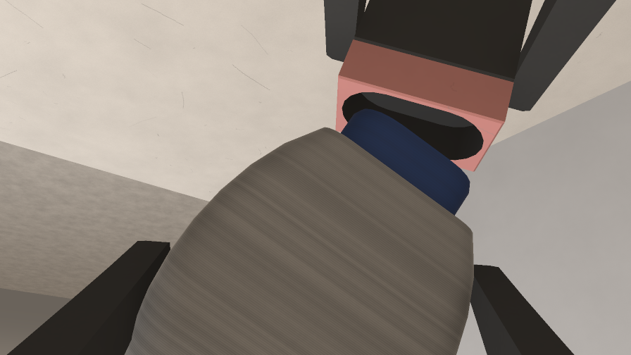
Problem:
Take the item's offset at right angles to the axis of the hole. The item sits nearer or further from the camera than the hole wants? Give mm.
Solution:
Further, 1.4 mm.
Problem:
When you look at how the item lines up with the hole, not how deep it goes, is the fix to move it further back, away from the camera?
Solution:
No
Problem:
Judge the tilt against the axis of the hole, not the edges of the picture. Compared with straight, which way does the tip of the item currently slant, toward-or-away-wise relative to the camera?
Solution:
Toward the camera
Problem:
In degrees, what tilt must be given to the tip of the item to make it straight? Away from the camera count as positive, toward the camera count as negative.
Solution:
+12°
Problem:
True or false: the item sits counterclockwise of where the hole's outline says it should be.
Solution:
False.
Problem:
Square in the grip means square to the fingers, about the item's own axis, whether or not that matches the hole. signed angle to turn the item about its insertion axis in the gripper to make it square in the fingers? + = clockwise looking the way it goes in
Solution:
-10°
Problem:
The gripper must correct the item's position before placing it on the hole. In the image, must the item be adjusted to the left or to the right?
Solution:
To the left
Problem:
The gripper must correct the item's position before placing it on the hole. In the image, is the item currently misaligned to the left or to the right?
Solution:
To the right
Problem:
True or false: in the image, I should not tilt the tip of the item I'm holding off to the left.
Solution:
False
